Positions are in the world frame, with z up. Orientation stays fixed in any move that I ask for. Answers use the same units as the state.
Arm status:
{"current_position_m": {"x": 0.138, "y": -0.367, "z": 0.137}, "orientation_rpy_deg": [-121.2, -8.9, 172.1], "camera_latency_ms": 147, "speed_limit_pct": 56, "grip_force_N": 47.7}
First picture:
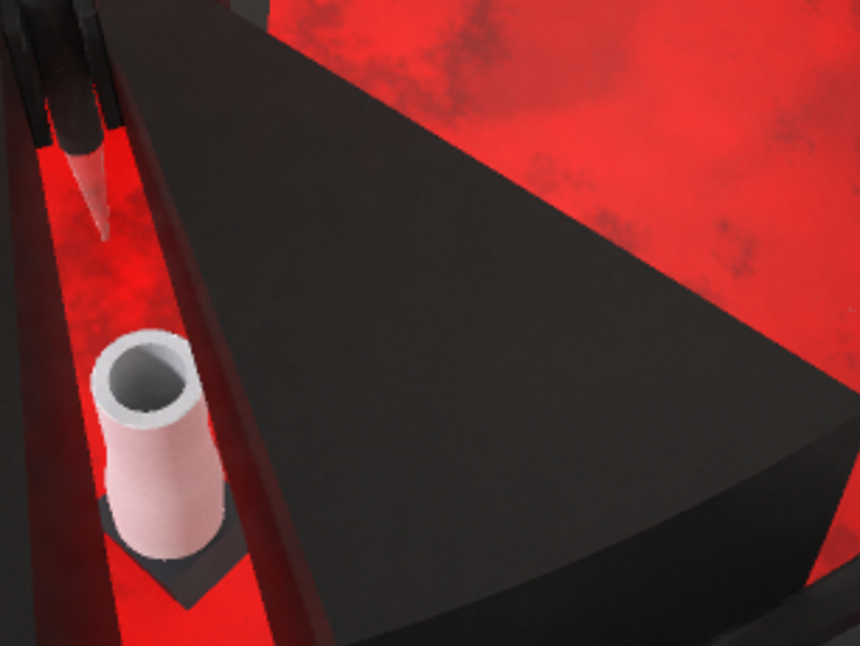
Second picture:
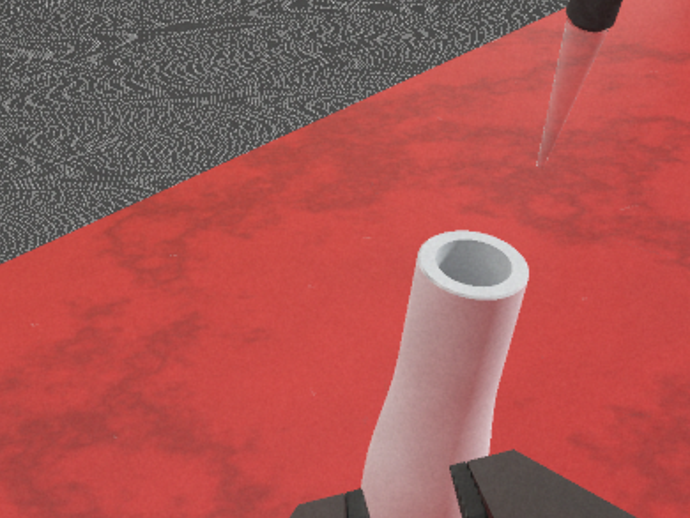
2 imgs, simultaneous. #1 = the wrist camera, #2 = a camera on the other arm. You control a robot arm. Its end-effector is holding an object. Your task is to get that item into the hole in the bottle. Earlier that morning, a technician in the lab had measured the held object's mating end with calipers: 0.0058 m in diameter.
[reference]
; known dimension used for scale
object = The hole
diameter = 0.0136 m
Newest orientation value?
[-121.2, -8.9, 172.1]
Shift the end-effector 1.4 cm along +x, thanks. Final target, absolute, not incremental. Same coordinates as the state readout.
{"x": 0.152, "y": -0.367, "z": 0.137}
